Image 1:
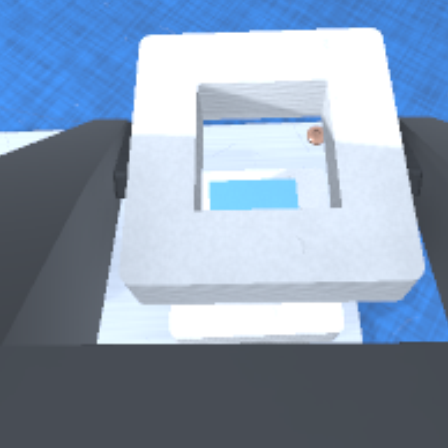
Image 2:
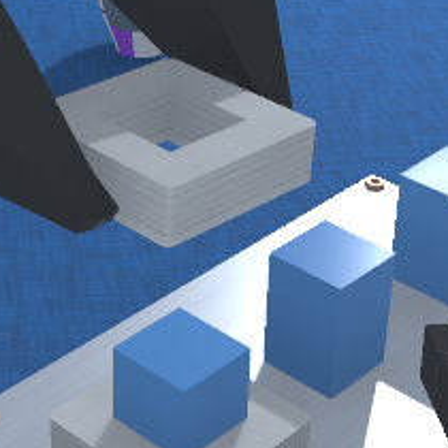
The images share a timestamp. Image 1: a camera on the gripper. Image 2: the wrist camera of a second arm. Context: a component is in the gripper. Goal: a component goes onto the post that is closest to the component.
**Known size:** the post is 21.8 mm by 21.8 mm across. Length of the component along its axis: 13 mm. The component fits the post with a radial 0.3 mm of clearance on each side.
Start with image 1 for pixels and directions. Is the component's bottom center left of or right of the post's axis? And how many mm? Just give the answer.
right, 0.9 mm

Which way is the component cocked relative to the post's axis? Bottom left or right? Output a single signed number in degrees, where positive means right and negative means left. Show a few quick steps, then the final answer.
Bottom at [264, 173]
10 mm back along its center line: [264, 150]
If it were straight, that would be at [267, 150]
The difference has a component of 2.7 px left
At about 6.06 px/mm, that's 2.7 / 6.06 = 0.4 mm
Its rear end leans asin(0.4 / 10) = 2° that way, so its bottom points right
Answer: +2

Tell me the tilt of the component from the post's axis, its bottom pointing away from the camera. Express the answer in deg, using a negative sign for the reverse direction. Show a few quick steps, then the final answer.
If it were straight, the component would be seen about 23° from end-on
It's seen about 22° from end-on
Its rear end leans 23 - 22 = 1° towards the camera, so its bottom points away from the camera
Answer: +1

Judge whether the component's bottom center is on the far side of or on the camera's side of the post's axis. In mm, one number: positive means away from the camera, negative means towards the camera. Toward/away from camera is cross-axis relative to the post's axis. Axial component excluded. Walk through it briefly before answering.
Image 1: bottom at [264, 173], post at [255, 222]
Image 2: bottom at [167, 174], post at [181, 347]
Let g be the gap along the axis, d the offset away from image 1's camera, and s the offset to the right in image 1
s ≈ 0.9 mm
In image 1 it looks 8.5 mm out along the axis: 0.32 g + 0.95 d - 0.01 s = 8.5
In image 2 it looks 36.2 mm out along the axis: 0.8 g - 0.48 d - 0.38 s = 36.2
Solving: g = 42.5 mm, d = -5.3 mm
Answer: -5.3
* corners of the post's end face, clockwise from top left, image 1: [209, 181], [295, 178], [304, 267], [210, 270]
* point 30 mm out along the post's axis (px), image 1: [259, 173]
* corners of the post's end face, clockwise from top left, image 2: [112, 347], [179, 307], [250, 348], [184, 392]
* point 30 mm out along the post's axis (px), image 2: [184, 234]
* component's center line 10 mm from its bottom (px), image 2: [169, 131]
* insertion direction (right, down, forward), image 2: [0.02, 0.87, 0.49]
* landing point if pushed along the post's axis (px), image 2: [164, 337]
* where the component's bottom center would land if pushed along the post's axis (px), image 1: [256, 244]

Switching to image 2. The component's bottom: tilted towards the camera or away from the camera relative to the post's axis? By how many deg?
towards, 2°

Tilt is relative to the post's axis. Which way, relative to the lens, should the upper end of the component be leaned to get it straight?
Toward the lens

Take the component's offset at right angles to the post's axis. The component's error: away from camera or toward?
Away from the camera.

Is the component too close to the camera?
No.
